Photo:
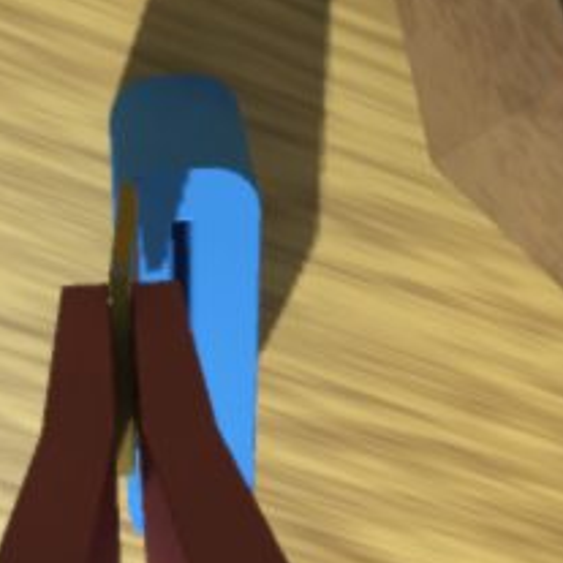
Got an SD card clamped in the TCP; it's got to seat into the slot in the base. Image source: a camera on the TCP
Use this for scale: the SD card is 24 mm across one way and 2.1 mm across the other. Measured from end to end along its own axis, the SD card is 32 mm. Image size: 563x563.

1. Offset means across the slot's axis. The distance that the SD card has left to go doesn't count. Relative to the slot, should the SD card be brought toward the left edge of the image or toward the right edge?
It should be brought toward the right edge.

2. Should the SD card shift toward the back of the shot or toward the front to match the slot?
Toward the back

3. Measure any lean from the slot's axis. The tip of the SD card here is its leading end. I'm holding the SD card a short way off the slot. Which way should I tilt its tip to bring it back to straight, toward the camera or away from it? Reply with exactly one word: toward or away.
toward

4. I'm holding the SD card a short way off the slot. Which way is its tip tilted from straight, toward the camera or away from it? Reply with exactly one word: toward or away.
away

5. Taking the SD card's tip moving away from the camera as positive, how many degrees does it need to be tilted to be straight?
-12°

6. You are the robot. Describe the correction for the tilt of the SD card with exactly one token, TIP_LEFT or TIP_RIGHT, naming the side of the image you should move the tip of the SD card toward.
TIP_LEFT

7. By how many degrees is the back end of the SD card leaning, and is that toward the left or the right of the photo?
3°, toward the left.
